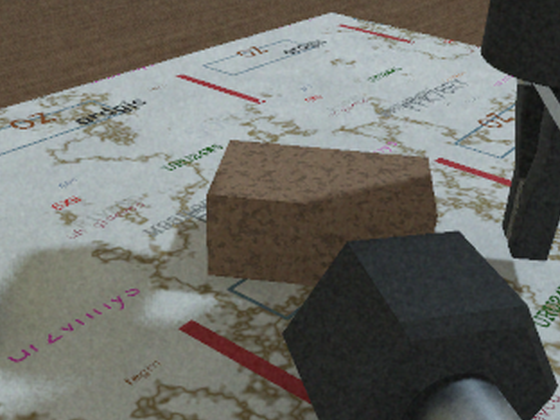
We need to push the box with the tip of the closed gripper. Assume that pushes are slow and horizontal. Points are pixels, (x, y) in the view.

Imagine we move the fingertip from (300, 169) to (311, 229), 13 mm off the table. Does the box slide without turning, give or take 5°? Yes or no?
No

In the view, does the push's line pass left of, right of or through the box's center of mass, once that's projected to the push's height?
Left of it

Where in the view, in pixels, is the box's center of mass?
(321, 214)

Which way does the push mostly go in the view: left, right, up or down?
down
